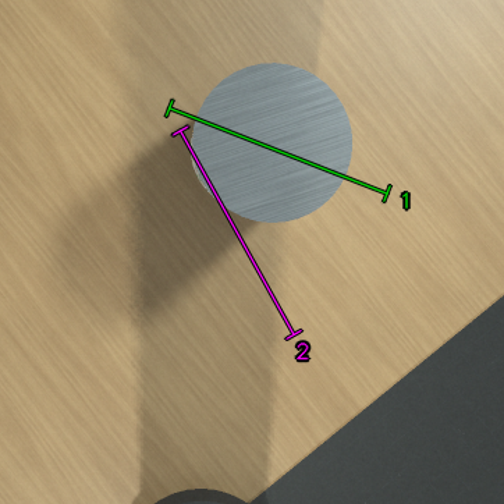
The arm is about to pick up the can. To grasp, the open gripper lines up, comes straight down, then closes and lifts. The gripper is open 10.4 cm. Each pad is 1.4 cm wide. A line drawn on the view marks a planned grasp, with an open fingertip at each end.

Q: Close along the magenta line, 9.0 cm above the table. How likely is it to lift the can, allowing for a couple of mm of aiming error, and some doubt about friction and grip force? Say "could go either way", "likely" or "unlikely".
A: unlikely
